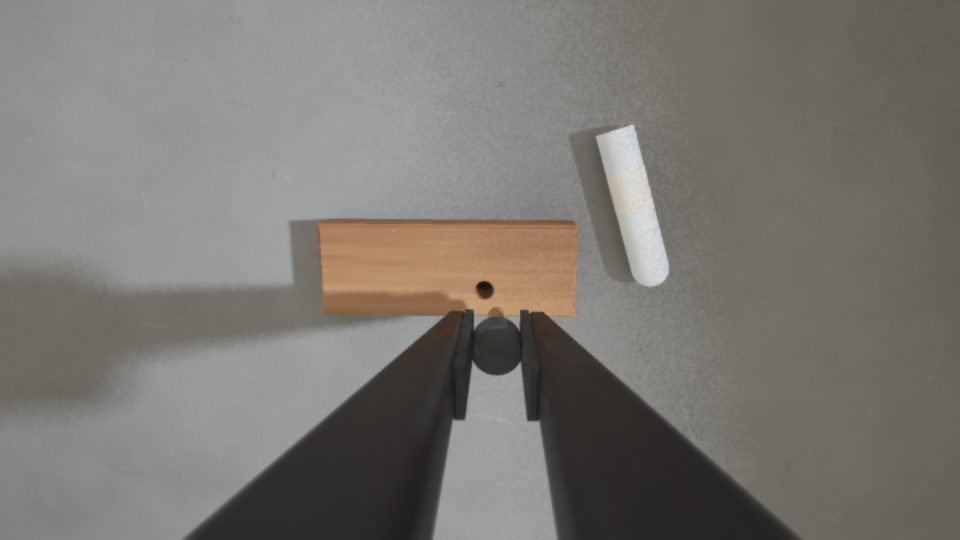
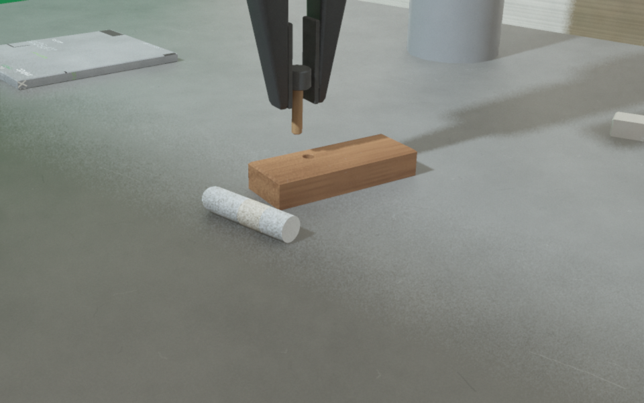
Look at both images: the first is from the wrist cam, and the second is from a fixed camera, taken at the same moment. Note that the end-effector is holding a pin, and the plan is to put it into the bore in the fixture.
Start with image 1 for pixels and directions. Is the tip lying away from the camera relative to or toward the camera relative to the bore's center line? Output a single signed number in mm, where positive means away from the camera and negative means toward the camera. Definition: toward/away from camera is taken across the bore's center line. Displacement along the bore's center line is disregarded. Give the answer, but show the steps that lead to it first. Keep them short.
Image 1: tip at (496, 315), bore at (484, 290)
Image 2: tip at (296, 133), bore at (308, 156)
Let g be the gap along the axis, d the offset away from image 1's camera, and s the offset to the right in image 1
s ≈ 3.8 mm
In image 1 it looks 6.3 mm out along the axis: 0.25 g + 0.97 d - 0.05 s = 6.3
In image 2 it looks 10.0 mm out along the axis: 0.93 g + 0.32 d - 0.18 s = 10.0
Solving: g = 10.1 mm, d = 4.1 mm
=> 4.1
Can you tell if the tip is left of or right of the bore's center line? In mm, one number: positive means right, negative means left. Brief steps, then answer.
Tip at (496, 315), bore at (484, 290)
Gap along the axis ≈ 10.1 mm
Pushed straight in, it lands at (496, 304)
Its miss has a component of 13.3 px right
Scale that way ≈ 3.51 px/mm
Offset = 13.3 / 3.51 = 3.8 mm
=> 3.8
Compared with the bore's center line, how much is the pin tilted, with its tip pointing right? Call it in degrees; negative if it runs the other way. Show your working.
Tip at (496, 315)
20 mm back along its center line: (496, 338)
If it were straight, that would be at (496, 340)
The difference has a component of 0.3 px right
At about 4.34 px/mm, that's 0.3 / 4.34 = 0.1 mm
Its back end leans asin(0.1 / 20) = 0° that way
=> 0
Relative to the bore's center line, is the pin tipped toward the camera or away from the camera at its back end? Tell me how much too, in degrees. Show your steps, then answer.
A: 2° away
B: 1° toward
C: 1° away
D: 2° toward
If it were straight, the pin would be seen about 17° from end-on
It's seen about 15° from end-on
Its back end leans 17 - 15 = 2° toward the camera, so its tip points away from the camera
=> D
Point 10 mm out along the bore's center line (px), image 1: (483, 299)
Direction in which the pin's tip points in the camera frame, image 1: [0.01, -0.18, 0.98]
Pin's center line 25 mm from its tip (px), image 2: (297, 78)
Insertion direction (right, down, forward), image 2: [-0.02, 0.91, 0.42]
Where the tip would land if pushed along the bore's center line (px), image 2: (296, 154)
